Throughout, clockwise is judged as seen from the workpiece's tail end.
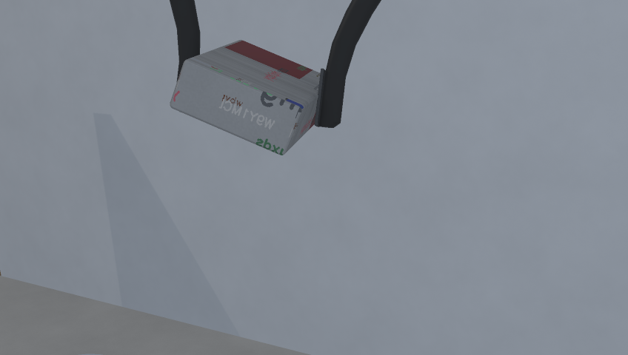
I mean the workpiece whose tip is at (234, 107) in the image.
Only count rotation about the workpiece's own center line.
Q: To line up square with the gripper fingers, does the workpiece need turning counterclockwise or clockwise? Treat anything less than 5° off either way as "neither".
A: clockwise
